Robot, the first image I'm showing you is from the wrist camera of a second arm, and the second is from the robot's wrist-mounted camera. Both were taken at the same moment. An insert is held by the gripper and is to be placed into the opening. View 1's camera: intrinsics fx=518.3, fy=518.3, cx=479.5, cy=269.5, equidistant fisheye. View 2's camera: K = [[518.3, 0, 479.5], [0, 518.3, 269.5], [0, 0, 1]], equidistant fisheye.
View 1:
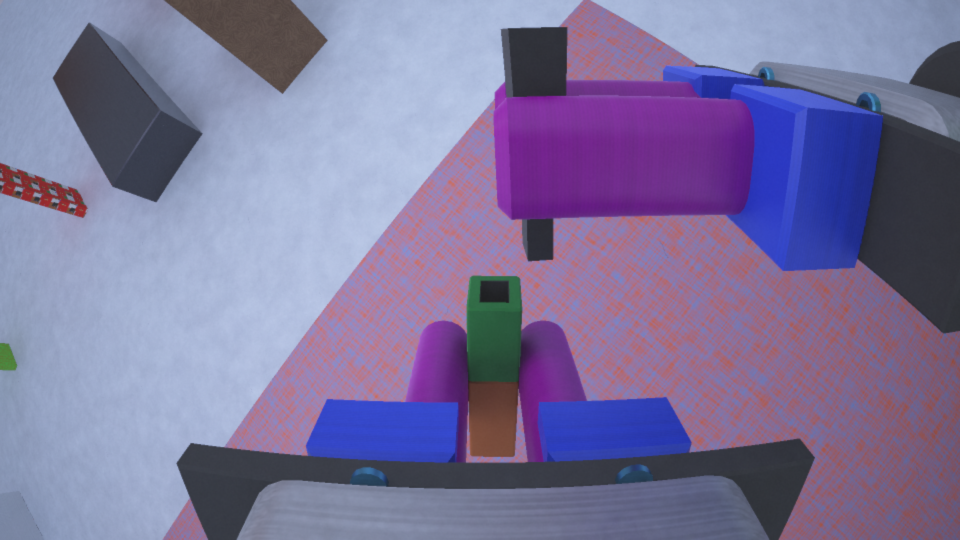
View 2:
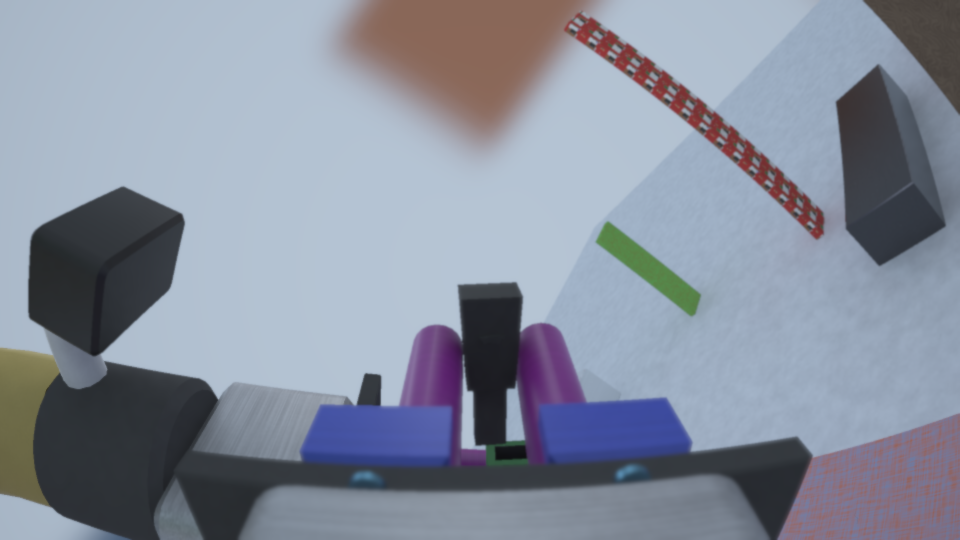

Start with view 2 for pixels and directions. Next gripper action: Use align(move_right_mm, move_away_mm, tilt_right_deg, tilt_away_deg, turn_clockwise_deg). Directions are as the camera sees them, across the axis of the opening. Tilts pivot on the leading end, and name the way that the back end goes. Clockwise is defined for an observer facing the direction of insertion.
align(5.2, 7.6, -1, -3, 5)

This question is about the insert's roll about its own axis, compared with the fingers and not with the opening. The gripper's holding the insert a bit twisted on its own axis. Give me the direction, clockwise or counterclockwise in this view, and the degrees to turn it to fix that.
Clockwise, 4.5°

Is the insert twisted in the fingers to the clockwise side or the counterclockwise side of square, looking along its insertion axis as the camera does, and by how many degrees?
the counterclockwise side, 4.5 degrees
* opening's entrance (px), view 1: (494, 291)
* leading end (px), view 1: (537, 252)
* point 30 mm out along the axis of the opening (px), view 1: (495, 136)
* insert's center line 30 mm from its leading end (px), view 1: (533, 75)
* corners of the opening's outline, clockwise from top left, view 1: (481, 280), (508, 280), (509, 302), (479, 302)
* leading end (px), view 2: (489, 439)
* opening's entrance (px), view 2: (511, 452)
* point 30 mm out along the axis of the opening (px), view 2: (510, 354)
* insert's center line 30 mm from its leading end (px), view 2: (489, 324)
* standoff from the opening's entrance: 11 mm
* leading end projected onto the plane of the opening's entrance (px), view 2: (490, 472)
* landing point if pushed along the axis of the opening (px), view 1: (534, 306)
